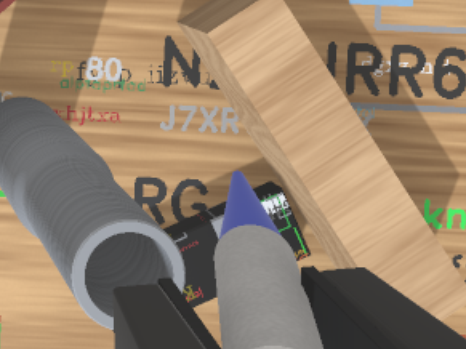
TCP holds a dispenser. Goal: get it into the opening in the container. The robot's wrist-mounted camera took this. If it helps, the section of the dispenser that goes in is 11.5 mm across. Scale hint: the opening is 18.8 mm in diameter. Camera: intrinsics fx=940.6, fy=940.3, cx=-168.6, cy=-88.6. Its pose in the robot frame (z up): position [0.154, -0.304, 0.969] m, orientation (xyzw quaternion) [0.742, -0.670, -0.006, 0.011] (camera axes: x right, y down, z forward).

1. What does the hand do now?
Swing the dispenser's tail end 21° right, pivoting on its leading end. Move the dispenser 22.6 mm left and 21.4 mm down in the image. Then push it straight in.
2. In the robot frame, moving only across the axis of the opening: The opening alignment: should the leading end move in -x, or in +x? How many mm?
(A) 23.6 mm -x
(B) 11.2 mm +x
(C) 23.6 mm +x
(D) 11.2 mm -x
A
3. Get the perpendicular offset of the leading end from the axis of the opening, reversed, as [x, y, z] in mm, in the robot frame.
[-23.6, 20.2, 0.0]
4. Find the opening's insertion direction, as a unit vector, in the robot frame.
[0.00, 0.00, -1.00]
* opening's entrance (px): (129, 276)
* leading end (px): (237, 176)
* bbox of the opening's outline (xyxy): [84, 232, 173, 320]
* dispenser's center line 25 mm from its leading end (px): (245, 215)
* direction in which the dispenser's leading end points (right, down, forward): [0.35, -0.03, 0.94]
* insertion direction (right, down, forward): [-0.01, -0.02, 1.00]
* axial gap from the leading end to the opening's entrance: 0.6 mm
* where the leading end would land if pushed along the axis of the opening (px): (236, 175)
